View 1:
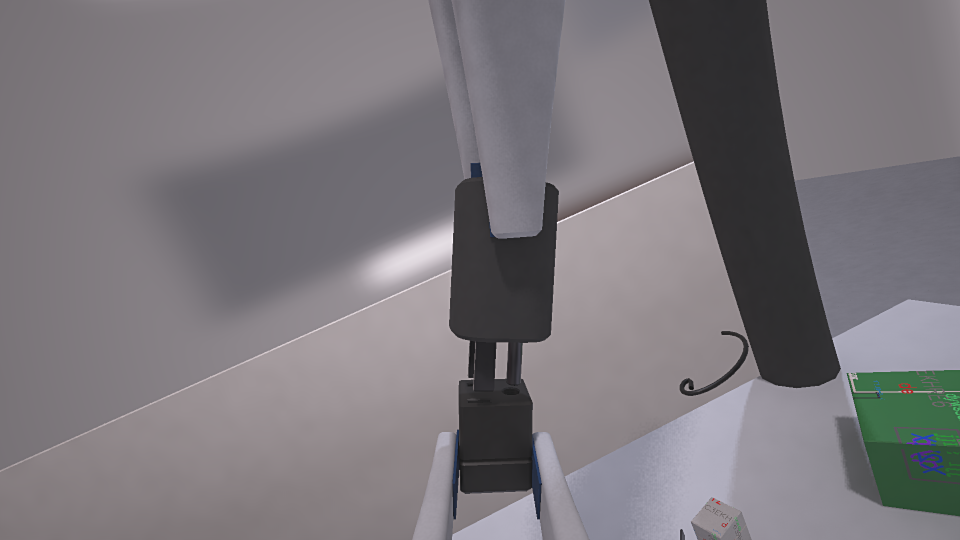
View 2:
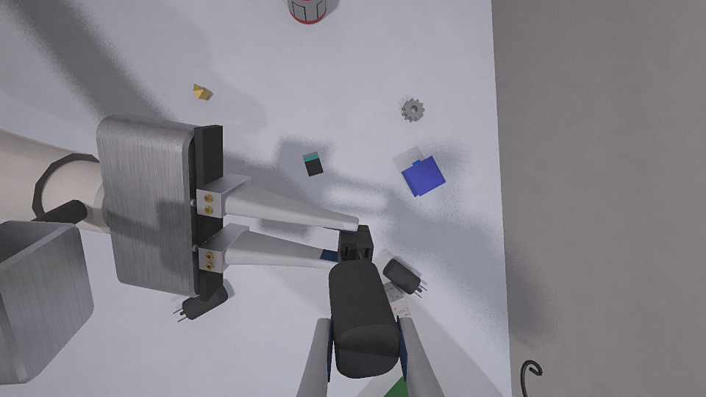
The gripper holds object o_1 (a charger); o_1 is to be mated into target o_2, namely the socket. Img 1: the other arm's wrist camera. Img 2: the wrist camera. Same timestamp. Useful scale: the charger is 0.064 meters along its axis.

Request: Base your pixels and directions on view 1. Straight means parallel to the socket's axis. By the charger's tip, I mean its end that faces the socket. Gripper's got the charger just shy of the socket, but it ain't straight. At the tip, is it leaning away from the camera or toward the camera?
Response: Toward
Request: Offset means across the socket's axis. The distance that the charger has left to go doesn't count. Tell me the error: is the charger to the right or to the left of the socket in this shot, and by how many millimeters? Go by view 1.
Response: To the right, 0.8 millimeters
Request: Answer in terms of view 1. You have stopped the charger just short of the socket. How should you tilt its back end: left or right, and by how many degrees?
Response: Left, 3.1°
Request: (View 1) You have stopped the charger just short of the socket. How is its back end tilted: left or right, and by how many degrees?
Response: Right, 3.1°
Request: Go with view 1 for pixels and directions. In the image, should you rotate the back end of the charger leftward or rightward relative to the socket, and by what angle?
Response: Leftward, 3.1°
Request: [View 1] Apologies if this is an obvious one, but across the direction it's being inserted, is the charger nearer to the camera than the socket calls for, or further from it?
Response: nearer
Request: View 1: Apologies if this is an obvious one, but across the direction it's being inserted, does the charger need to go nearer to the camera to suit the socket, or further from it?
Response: further
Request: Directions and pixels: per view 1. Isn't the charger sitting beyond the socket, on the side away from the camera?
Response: No
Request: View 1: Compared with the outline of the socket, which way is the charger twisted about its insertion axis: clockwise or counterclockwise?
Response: It's twisted counterclockwise.
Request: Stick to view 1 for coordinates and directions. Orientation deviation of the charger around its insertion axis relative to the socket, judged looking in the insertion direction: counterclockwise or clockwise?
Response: counterclockwise
